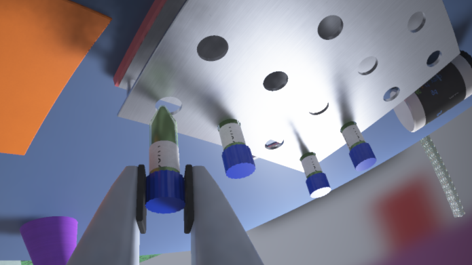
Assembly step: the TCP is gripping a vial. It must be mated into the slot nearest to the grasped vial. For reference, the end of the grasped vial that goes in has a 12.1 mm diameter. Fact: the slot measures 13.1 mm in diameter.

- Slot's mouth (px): (168, 106)
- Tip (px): (162, 107)
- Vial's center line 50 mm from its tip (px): (165, 204)
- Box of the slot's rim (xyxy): [155, 96, 182, 115]
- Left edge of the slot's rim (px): (155, 108)
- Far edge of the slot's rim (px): (169, 115)
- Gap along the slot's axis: 1.6 mm
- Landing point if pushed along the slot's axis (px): (162, 104)
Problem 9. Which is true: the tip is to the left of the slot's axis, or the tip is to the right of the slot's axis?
Left
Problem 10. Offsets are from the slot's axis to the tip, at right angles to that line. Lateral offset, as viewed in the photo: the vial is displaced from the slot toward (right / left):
Left
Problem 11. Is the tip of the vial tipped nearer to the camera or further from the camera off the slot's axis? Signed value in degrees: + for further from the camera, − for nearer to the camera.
0
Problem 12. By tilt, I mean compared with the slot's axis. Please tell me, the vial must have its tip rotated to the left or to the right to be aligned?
To the left.
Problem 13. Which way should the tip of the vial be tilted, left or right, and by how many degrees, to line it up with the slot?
Left, 3 degrees
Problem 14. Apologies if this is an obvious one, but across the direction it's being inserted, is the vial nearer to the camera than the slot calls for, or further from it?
nearer
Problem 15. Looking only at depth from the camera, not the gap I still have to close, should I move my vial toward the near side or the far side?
Toward the far side.
